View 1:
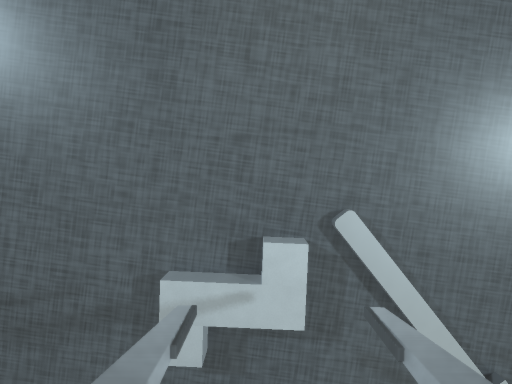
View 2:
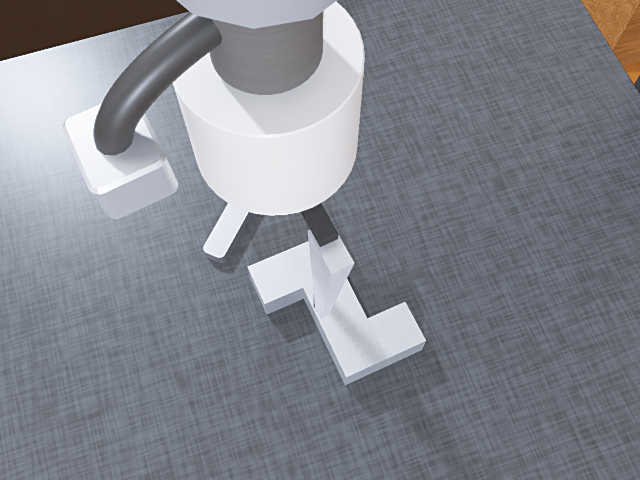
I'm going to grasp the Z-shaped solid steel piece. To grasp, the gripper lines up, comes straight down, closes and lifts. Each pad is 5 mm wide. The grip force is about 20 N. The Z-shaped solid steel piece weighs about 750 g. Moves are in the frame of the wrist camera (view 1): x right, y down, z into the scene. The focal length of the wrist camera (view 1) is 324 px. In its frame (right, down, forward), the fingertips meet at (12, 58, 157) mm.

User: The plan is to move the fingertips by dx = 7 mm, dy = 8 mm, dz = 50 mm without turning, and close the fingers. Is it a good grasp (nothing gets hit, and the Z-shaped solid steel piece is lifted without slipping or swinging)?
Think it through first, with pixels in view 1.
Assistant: Open fingertips: (222, 293) and (348, 294)
Their height above the table: 25 mm
Way in: clear.
Between the pads: nothing. They close 3 mm short of it.
Answer: No.

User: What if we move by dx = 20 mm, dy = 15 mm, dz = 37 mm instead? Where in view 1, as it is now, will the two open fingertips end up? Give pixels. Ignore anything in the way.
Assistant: (240, 311) and (375, 312)
